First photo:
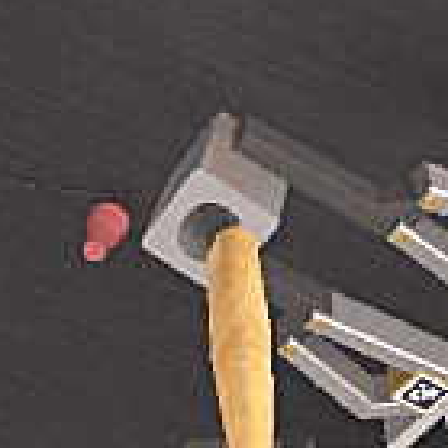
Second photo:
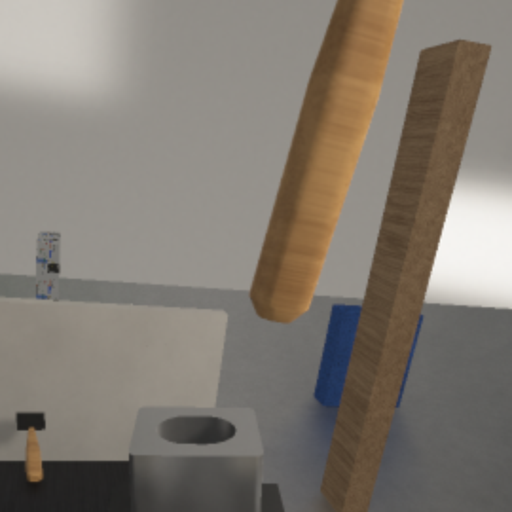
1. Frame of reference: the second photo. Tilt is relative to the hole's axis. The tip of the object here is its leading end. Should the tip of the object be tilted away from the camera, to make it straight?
No
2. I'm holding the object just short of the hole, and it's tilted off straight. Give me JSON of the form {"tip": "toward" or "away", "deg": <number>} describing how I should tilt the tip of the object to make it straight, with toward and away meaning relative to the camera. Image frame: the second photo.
{"tip": "toward", "deg": 3.9}
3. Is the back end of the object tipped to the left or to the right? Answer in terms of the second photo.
right
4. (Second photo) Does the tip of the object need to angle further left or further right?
Further right
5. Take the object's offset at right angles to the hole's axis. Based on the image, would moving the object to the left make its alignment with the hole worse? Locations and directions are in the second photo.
No
